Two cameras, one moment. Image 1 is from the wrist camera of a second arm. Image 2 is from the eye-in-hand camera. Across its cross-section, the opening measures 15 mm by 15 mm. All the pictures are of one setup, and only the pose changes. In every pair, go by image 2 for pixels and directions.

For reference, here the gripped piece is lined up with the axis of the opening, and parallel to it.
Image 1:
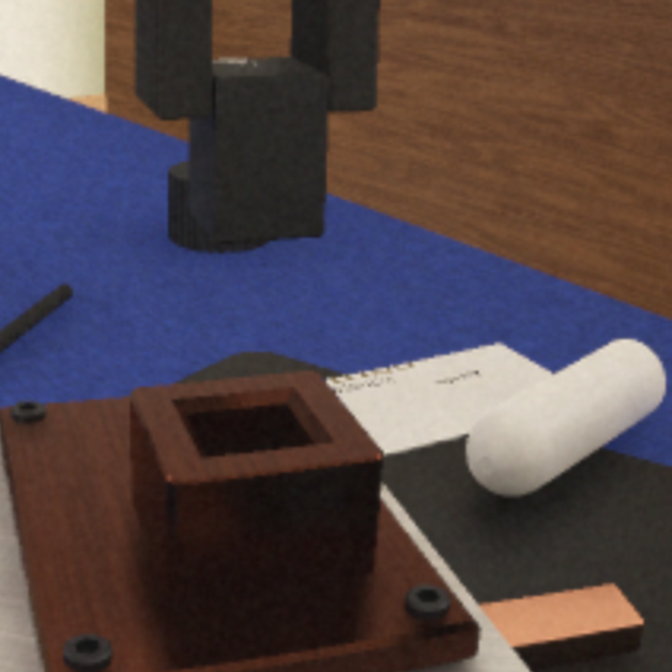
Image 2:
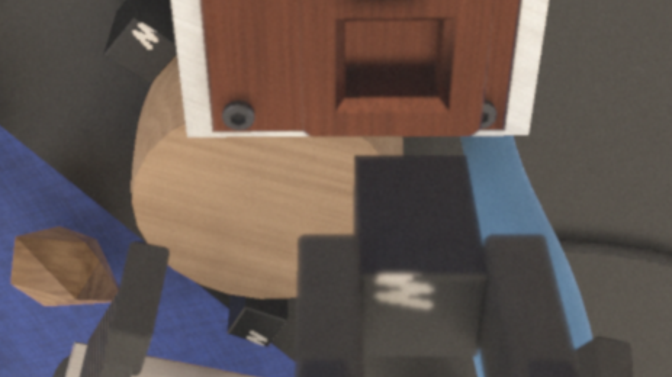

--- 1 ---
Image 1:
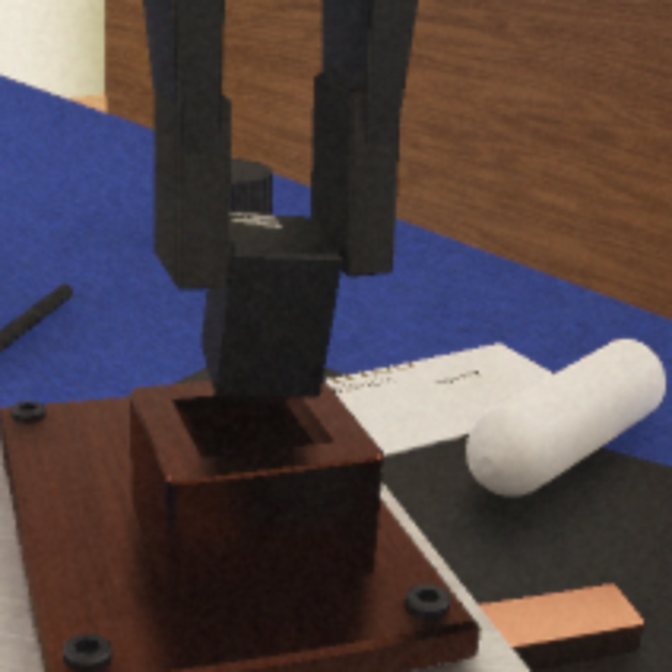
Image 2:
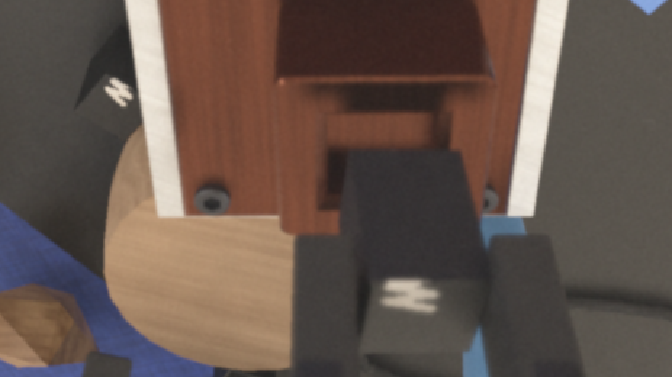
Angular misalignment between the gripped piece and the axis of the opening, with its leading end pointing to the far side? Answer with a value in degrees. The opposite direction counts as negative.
-6.2

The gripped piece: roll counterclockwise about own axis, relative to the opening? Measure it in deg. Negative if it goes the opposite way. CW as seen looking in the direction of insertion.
-5.7

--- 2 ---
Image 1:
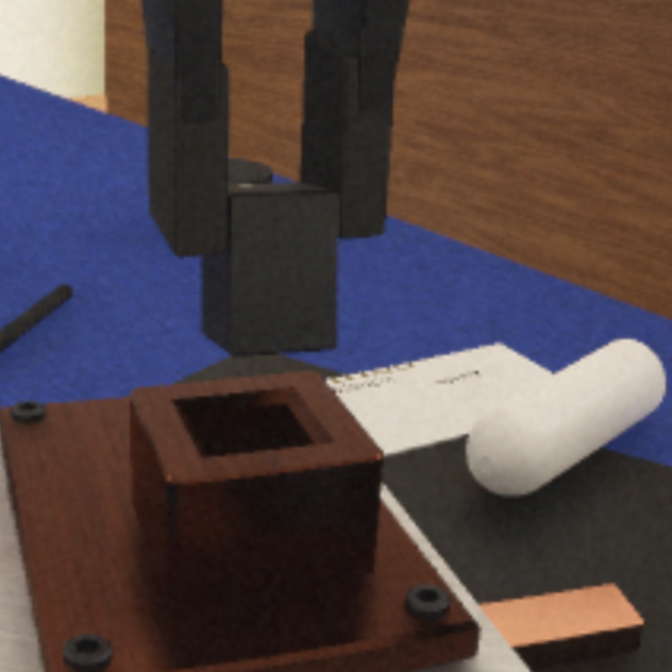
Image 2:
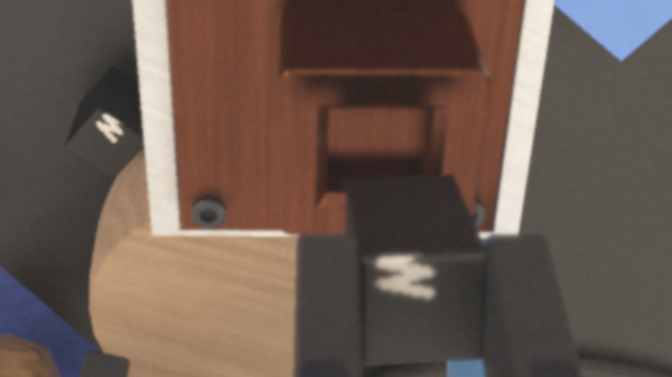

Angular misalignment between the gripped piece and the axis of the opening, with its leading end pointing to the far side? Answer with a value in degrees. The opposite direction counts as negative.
9.8

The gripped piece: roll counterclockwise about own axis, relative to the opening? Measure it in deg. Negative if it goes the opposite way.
1.8

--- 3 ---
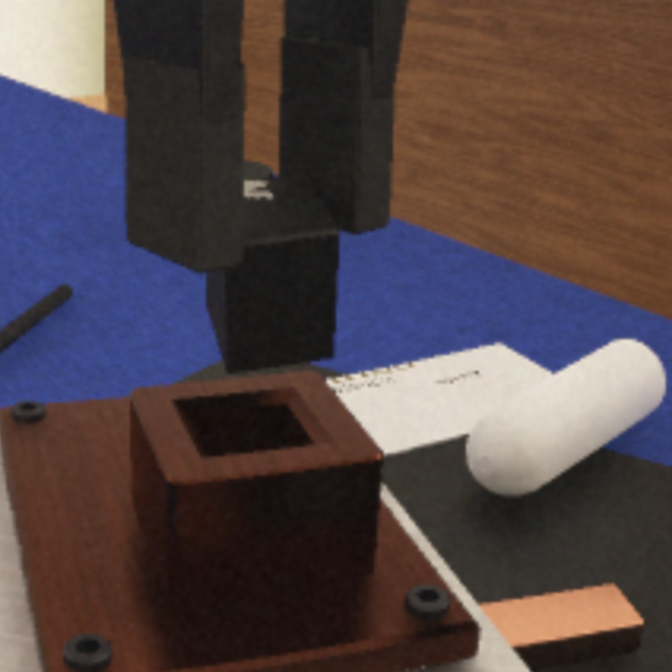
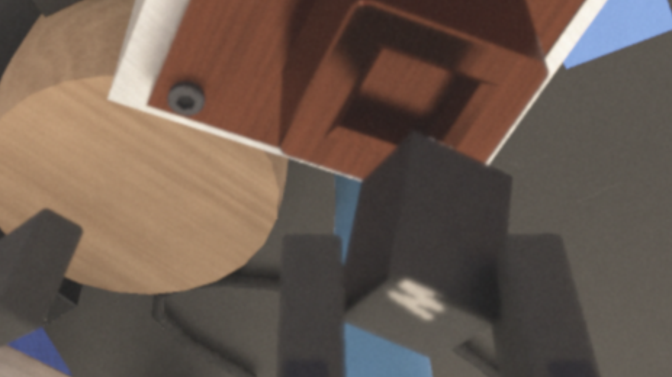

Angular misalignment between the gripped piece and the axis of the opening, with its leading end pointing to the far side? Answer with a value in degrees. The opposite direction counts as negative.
-10.9

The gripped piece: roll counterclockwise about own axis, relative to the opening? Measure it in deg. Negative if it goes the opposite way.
-3.1

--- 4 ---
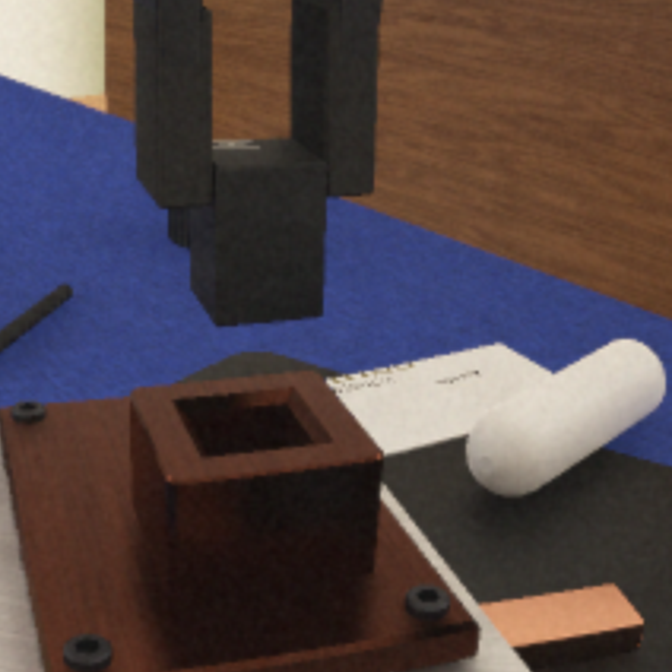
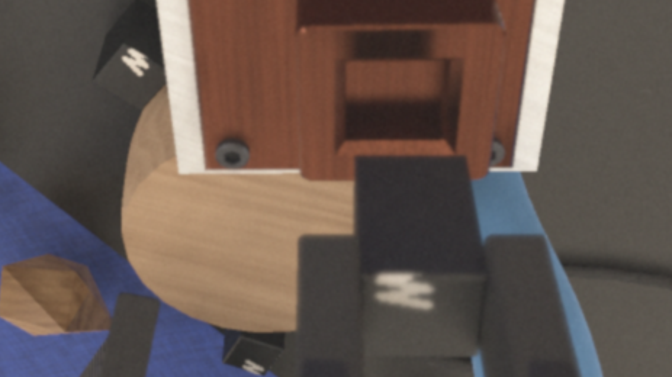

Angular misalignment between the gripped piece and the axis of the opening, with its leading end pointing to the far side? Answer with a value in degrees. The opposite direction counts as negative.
0.1

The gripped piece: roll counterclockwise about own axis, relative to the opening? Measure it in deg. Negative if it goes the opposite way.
0.0

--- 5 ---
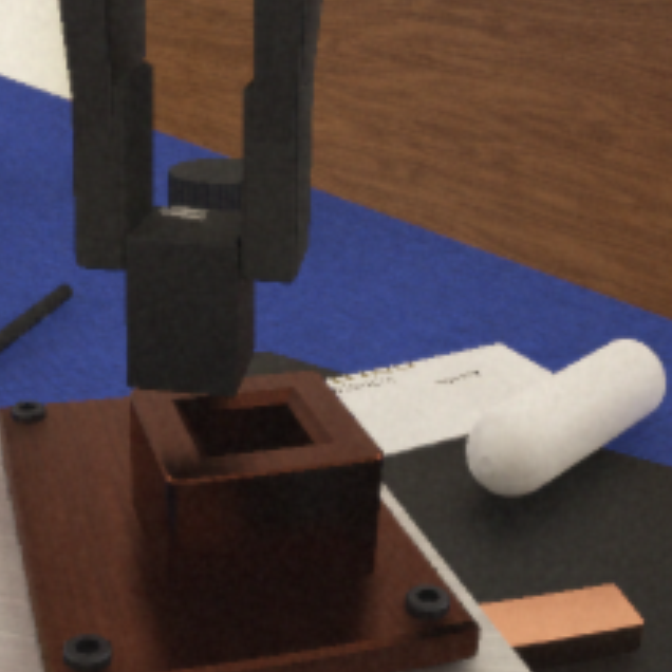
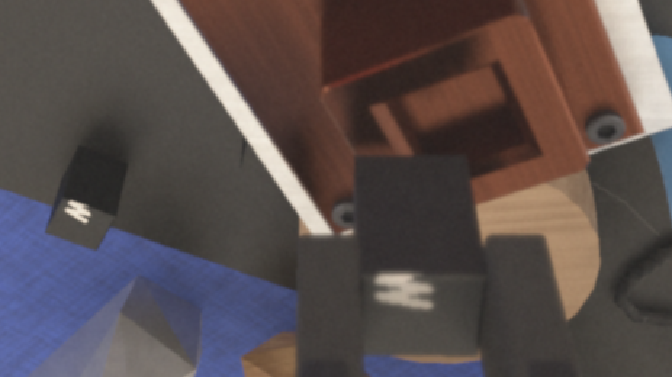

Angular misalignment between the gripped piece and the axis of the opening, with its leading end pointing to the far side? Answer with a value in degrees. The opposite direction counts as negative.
0.0

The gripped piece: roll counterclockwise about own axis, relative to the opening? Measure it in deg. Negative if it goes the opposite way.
-25.1
